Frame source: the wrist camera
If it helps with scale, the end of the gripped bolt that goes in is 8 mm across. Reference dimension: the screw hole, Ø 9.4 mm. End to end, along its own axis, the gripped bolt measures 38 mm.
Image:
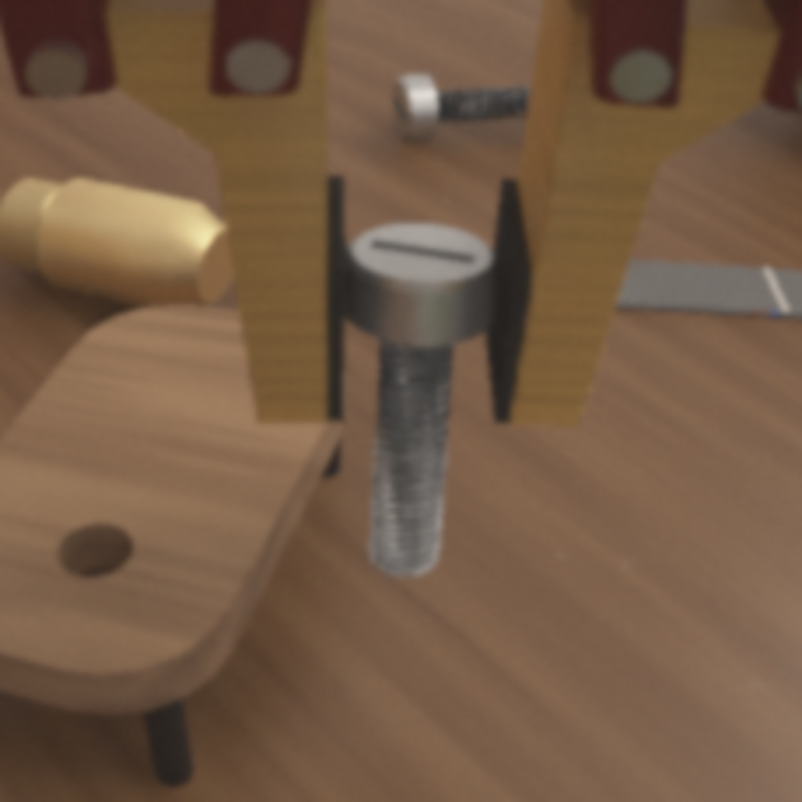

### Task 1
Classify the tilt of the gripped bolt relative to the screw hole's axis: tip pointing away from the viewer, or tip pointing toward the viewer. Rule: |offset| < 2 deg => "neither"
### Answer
Toward
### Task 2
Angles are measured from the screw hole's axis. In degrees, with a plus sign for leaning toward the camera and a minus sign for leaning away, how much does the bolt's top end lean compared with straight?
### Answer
-6°
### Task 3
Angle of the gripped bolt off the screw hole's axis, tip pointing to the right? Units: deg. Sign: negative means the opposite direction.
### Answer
-1
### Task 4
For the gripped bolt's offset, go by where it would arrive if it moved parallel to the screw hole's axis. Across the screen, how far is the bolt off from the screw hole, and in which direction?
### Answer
36 mm to the right
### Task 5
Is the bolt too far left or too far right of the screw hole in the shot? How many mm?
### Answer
Right, 36 mm
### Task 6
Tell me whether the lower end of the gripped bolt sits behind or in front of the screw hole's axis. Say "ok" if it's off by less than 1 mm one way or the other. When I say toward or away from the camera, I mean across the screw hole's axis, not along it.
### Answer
In front
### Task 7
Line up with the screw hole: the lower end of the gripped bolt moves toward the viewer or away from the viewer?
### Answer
Away
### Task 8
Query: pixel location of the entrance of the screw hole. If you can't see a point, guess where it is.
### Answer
[95, 549]
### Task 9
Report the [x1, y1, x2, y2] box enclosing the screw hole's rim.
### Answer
[57, 523, 133, 577]
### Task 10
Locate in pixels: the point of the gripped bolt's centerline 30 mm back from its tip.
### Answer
[417, 326]
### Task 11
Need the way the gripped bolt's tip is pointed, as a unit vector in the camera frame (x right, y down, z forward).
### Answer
[-0.01, 0.74, 0.68]
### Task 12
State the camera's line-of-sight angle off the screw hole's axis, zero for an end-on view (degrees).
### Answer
47 deg
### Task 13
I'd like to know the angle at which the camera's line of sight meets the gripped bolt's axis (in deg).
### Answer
51 deg
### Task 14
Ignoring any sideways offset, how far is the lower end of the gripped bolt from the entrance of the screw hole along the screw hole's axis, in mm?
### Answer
2 mm
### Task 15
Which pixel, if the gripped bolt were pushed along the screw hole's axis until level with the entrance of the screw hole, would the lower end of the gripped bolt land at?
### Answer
[402, 572]
